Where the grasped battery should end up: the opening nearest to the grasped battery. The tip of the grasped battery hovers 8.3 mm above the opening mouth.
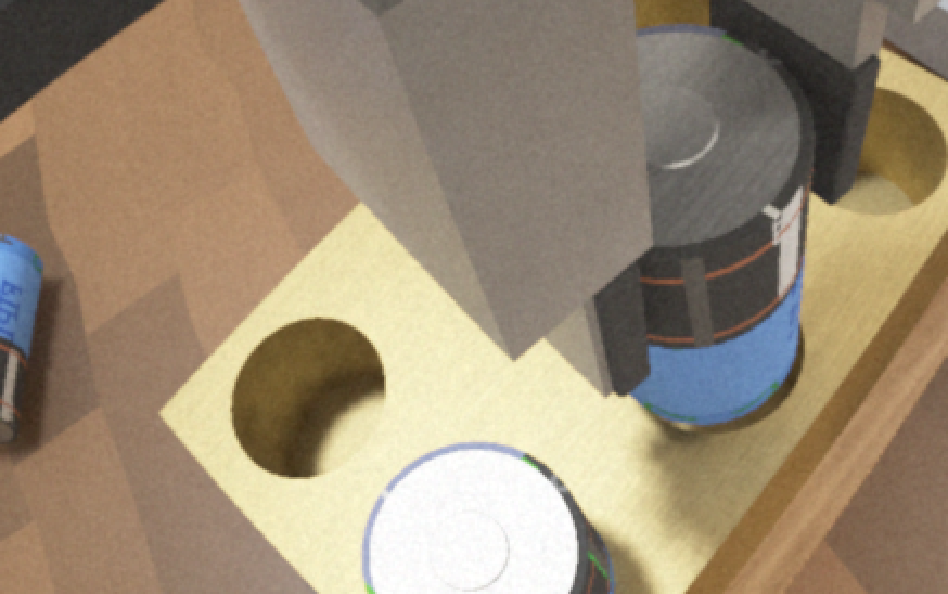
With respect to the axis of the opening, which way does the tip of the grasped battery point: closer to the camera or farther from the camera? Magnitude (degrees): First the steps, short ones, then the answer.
Tip at (701, 333)
50 mm back along its center line: (677, 181)
If it were straight, that would be at (691, 166)
The difference has a component of 13.9 px closer to the camera
At about 6.6 px/mm, that's 13.9 / 6.6 = 2.1 mm
Its upper end leans asin(2.1 / 50) = 2° that way, so its tip points farther from the camera
Final answer: 2° farther
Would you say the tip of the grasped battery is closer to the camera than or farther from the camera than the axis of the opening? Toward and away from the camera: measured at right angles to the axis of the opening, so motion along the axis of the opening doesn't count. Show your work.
Tip at (701, 333), opening at (712, 346)
Gap along the axis ≈ 8.3 mm
Pushed straight in, it lands at (702, 352)
Its miss has a component of 6.1 px closer to the camera
Scale that way ≈ 5.05 px/mm
Offset = 6.1 / 5.05 = 1.2 mm
Final answer: Closer
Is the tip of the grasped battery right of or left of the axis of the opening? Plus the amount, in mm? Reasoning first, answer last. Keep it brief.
Tip at (701, 333), opening at (712, 346)
Gap along the axis ≈ 8.3 mm
Pushed straight in, it lands at (702, 352)
Its miss has a component of 10.2 px left
Scale that way ≈ 5.53 px/mm
Offset = 10.2 / 5.53 = 1.8 mm
Final answer: 1.8 mm left
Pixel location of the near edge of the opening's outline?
(716, 433)
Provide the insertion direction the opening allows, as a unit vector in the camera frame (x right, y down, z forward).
[0.04, 0.53, 0.85]
